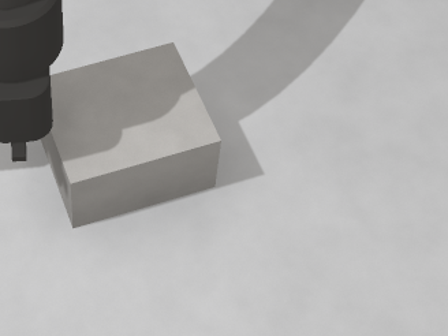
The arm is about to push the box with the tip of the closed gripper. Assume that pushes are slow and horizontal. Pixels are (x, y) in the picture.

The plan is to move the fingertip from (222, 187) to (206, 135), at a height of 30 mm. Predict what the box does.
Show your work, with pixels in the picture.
In the picture, it goes mostly up.
The center of mass is at (124, 133).
The push's line passes right of the center of mass.
Pushing up, right of the center of mass, turns it counterclockwise.
Answer: It slides, and turns counterclockwise by about 25° (seen from above).
